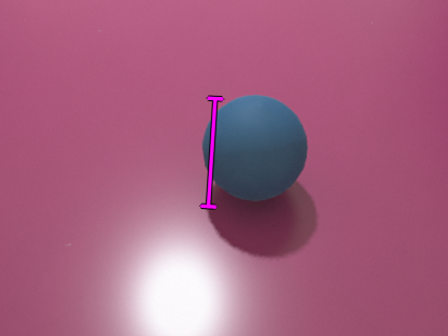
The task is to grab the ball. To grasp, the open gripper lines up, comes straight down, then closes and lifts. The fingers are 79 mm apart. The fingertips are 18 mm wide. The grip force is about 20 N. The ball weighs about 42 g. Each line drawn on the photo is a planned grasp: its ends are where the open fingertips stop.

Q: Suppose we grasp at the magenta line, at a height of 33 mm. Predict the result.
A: It slips out of the fingers as they lift.
